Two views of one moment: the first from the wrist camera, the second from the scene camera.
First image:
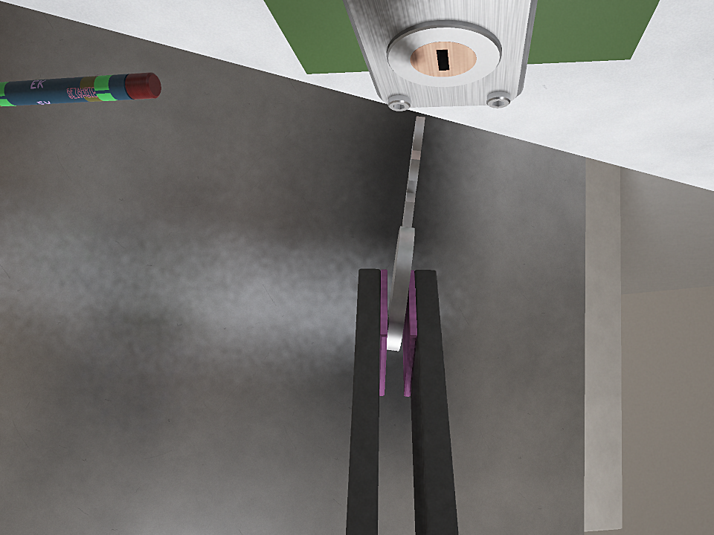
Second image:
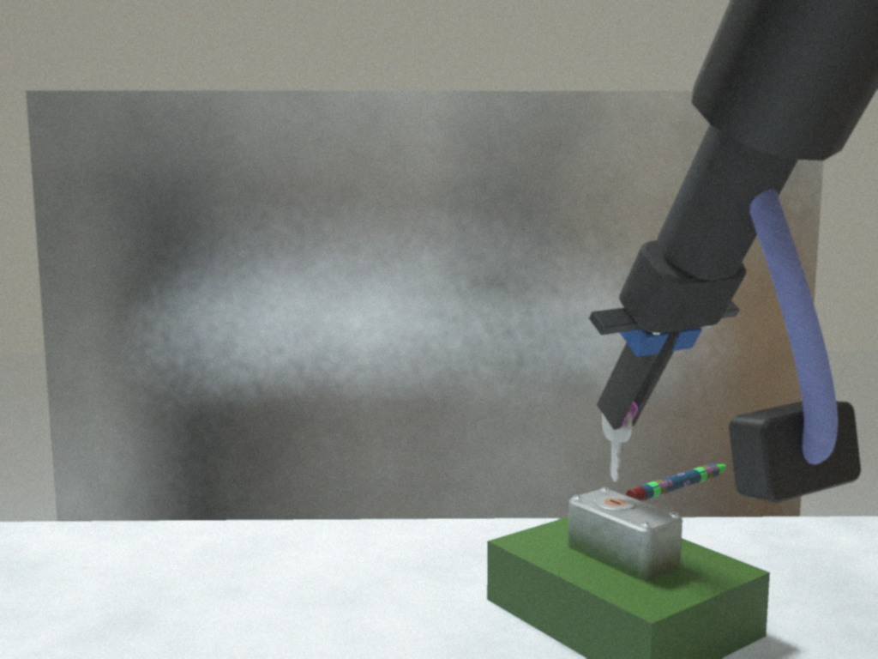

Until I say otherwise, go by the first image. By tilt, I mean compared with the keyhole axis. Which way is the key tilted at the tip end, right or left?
Right
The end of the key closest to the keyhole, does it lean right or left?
It leans right.
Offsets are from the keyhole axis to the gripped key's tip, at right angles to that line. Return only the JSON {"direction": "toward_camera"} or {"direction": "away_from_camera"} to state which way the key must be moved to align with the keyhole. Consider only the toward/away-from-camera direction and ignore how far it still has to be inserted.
{"direction": "toward_camera"}
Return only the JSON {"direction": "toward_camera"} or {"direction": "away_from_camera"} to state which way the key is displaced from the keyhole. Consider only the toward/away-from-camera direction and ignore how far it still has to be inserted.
{"direction": "away_from_camera"}
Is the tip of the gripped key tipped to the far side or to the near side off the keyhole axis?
Near side
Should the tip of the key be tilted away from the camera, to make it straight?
Yes
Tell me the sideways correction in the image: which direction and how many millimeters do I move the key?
Right, 4 mm
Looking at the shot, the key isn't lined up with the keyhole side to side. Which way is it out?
Left
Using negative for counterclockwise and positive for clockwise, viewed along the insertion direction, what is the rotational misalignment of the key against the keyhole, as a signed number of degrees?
+10°
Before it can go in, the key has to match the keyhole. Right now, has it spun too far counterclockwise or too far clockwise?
clockwise
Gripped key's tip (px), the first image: (420, 118)
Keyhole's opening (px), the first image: (443, 60)
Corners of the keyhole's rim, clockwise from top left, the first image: (436, 49), (447, 49), (449, 70), (438, 70)
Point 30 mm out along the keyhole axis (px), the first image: (436, 199)
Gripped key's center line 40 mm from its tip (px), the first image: (396, 304)
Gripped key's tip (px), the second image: (616, 481)
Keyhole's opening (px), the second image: (615, 502)
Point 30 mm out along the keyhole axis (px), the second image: (616, 453)
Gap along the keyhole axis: 11 mm
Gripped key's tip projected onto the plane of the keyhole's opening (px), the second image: (615, 498)
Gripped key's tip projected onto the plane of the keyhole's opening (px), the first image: (423, 71)
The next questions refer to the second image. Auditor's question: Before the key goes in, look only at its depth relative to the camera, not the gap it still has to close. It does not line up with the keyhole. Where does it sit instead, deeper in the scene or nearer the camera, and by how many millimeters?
Deeper in the scene, 6 mm
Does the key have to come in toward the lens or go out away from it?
in
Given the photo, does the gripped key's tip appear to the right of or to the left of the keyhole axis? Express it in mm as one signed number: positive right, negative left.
0
